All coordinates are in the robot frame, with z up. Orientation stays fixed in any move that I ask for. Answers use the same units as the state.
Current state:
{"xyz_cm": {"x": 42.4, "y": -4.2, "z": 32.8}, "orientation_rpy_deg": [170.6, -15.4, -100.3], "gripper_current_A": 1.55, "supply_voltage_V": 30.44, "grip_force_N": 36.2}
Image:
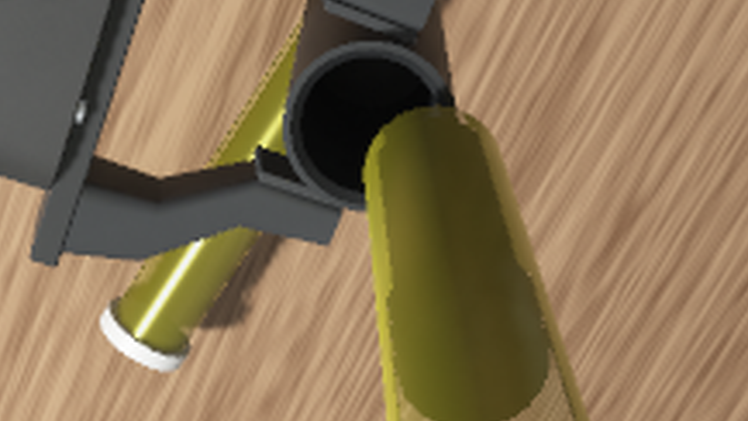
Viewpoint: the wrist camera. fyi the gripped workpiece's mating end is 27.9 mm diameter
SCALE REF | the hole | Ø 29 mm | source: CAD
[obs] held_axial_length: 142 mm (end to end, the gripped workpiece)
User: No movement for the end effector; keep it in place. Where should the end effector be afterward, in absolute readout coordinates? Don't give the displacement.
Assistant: {"x": 42.4, "y": -4.2, "z": 32.8}
